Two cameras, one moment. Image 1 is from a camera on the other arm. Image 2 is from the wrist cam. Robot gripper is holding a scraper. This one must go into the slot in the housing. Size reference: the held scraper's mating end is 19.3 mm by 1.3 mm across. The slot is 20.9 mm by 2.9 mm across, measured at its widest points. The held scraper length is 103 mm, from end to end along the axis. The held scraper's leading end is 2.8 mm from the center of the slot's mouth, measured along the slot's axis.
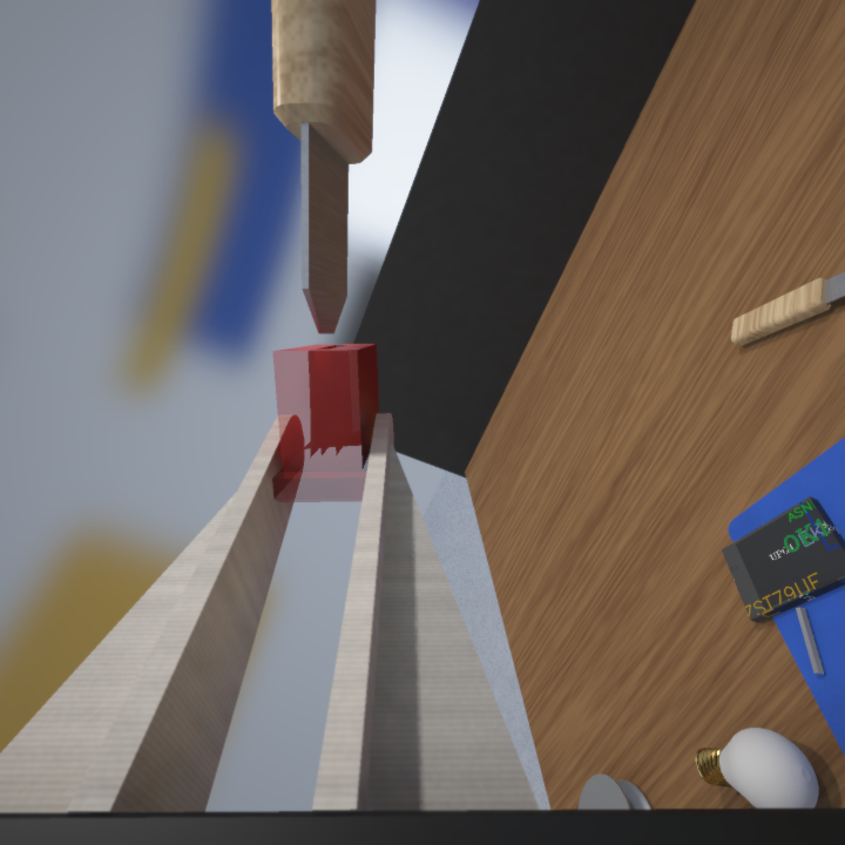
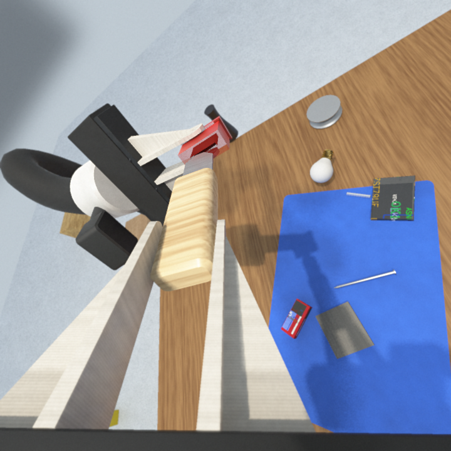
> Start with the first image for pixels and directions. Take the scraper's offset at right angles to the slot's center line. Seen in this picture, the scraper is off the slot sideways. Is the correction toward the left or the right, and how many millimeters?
Toward the right, 1.2 mm

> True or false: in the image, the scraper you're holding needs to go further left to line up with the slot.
False

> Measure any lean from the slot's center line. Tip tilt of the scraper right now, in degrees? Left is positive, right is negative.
+4°

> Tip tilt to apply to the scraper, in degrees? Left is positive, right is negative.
-4°

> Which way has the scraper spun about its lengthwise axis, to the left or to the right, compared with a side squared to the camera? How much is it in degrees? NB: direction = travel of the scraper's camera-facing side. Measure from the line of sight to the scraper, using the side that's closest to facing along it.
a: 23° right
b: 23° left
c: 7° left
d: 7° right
b

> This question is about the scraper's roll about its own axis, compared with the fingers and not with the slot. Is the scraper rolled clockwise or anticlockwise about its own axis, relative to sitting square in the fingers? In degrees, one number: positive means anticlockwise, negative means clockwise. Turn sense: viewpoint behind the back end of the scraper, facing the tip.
+18

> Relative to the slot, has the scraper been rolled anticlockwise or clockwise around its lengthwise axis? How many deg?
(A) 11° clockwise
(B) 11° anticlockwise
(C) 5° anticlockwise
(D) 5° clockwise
A

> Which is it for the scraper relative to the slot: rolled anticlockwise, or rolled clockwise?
Clockwise

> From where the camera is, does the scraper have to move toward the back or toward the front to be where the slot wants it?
back

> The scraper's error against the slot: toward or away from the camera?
Toward
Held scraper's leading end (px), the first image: [326, 333]
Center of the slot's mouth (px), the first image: [333, 346]
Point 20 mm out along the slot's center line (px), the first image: [327, 246]
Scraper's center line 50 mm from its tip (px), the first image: [327, 55]
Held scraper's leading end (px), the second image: [199, 154]
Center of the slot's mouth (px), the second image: [203, 152]
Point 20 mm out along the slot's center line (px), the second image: [200, 164]
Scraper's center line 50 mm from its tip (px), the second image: [194, 195]
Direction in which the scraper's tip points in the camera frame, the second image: [-0.02, -0.65, 0.76]
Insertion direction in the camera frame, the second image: [0.01, -0.61, 0.79]
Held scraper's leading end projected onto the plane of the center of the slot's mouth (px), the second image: [200, 152]
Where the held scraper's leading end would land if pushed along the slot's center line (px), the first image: [327, 347]
